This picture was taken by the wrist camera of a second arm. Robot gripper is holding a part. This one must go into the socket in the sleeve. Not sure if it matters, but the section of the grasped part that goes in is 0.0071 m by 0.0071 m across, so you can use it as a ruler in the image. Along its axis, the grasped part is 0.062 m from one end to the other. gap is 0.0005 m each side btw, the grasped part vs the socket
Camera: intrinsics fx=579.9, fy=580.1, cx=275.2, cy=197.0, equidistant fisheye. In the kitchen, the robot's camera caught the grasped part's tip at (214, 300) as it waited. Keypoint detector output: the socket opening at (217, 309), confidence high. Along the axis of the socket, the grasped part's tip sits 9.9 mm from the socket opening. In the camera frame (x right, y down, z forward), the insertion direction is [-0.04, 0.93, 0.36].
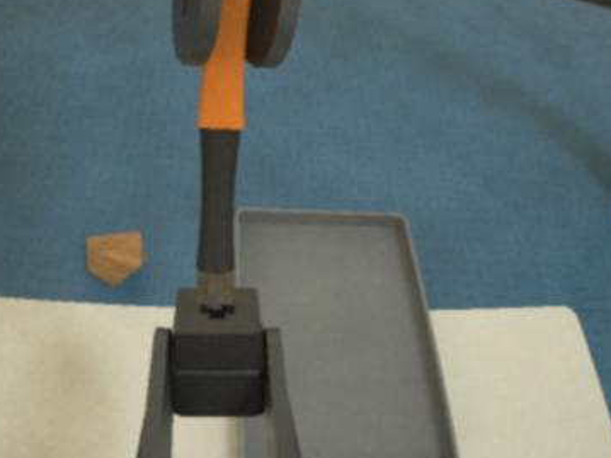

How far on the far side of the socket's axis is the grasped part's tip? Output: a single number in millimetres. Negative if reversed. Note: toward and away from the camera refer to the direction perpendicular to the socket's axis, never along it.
-12
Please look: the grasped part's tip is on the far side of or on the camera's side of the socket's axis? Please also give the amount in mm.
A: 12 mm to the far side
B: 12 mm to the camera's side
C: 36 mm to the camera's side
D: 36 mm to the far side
B
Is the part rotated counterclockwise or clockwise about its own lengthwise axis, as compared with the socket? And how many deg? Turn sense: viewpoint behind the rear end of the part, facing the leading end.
counterclockwise, 0.3°
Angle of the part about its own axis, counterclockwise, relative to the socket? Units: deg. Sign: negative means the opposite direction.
+0.3
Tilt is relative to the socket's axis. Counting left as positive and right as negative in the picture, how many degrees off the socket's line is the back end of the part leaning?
-2.0°
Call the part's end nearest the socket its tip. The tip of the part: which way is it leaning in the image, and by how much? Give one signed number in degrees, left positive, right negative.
2.0°
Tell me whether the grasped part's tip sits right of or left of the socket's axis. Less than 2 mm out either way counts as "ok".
ok
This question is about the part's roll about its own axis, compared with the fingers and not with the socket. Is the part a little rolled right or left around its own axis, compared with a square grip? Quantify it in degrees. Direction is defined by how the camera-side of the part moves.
left, 16.4°
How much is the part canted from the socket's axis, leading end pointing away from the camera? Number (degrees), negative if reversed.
-1.2
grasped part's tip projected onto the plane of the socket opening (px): (215, 339)
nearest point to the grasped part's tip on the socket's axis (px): (216, 271)
